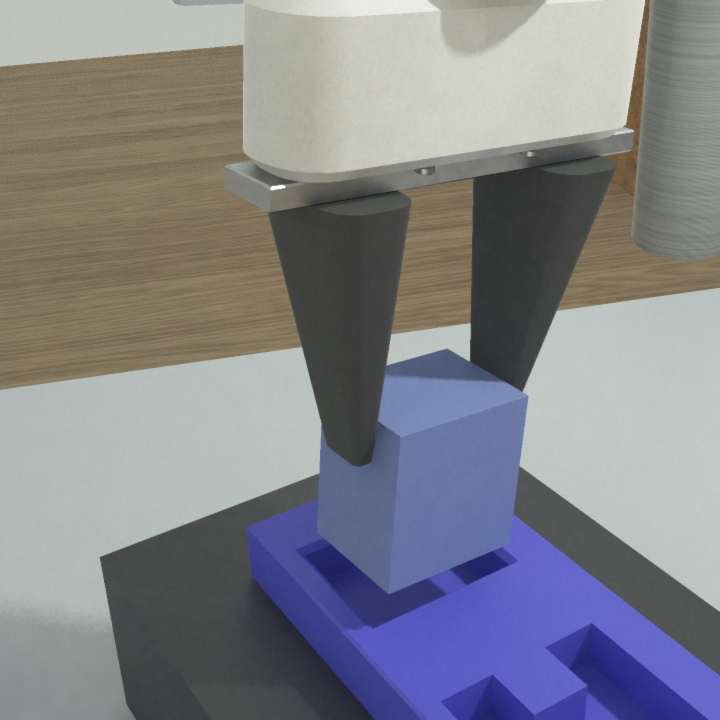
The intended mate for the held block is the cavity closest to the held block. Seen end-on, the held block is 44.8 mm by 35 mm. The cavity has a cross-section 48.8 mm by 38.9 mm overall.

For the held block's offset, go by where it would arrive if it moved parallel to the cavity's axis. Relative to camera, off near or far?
Near

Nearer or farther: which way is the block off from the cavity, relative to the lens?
Nearer

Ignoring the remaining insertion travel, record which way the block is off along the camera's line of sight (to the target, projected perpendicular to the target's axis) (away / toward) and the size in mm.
Toward, 4 mm

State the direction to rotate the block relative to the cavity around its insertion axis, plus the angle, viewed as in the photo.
clockwise, 4°

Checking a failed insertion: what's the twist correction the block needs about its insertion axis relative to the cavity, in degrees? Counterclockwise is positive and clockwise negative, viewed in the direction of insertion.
-4°

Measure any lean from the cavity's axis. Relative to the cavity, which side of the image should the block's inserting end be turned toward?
Right

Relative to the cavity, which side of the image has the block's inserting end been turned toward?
Left

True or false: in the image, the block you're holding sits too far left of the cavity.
False

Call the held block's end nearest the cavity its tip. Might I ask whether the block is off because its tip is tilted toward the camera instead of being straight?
Yes

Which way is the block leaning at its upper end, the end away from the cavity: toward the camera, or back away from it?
Back away from it
